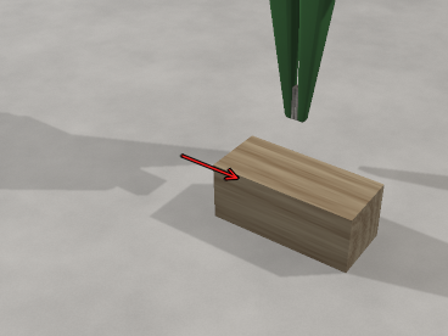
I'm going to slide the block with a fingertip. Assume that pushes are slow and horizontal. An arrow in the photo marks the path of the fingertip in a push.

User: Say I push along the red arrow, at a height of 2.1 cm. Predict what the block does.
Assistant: It slides along with almost no turn.
